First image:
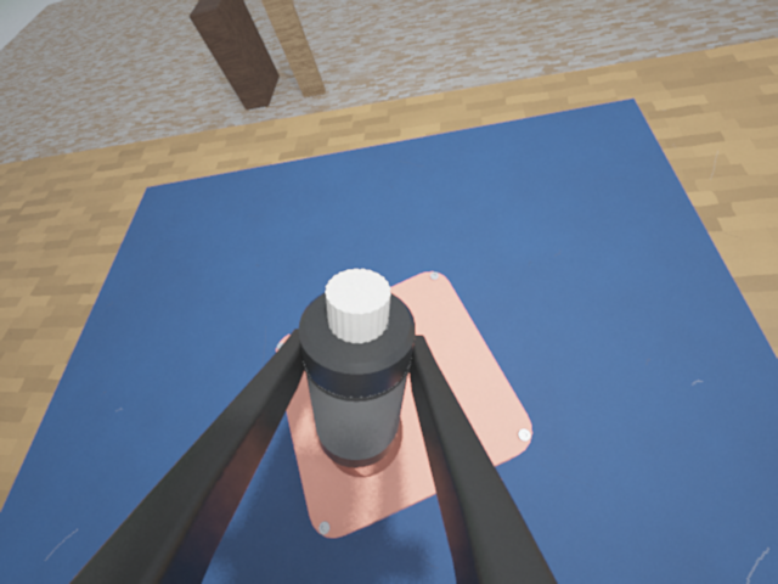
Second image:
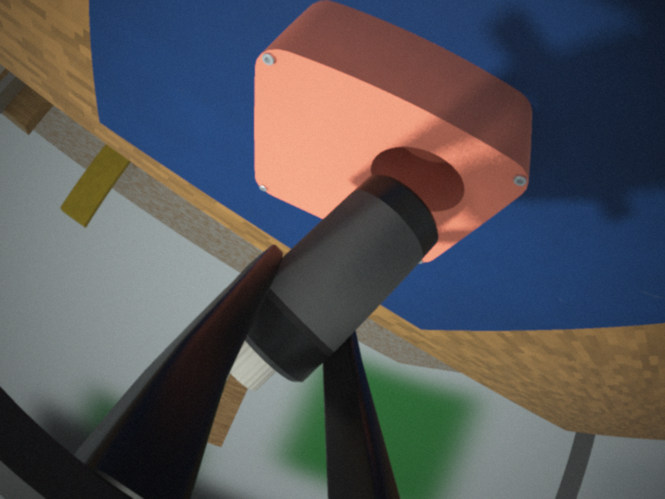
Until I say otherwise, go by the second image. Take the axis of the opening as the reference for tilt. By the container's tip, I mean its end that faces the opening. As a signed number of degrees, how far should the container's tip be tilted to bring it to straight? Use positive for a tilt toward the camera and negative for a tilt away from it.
-7°
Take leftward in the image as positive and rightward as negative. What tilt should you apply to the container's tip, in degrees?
23°
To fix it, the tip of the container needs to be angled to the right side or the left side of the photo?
It needs to be angled to the left side.
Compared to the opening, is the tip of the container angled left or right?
Right.
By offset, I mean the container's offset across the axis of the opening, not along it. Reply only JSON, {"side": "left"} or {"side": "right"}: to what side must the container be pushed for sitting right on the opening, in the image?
{"side": "right"}
